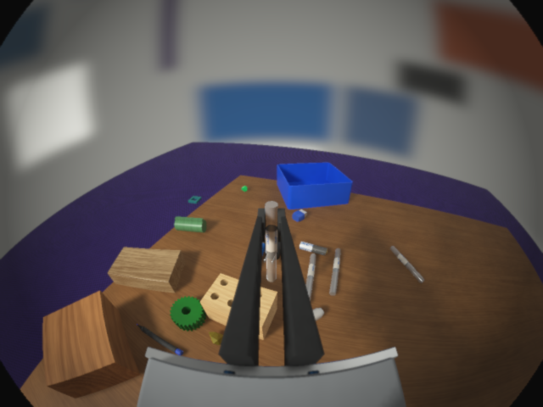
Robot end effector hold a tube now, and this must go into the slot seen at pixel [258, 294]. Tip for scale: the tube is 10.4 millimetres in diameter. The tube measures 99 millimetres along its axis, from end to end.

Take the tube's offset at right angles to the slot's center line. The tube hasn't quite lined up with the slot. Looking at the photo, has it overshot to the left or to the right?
It has overshot to the right.
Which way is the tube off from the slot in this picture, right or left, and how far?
Right, 16.7 mm
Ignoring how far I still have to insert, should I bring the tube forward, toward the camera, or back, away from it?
I should bring it forward.
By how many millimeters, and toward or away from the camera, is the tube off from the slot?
3.1 mm away from the camera.
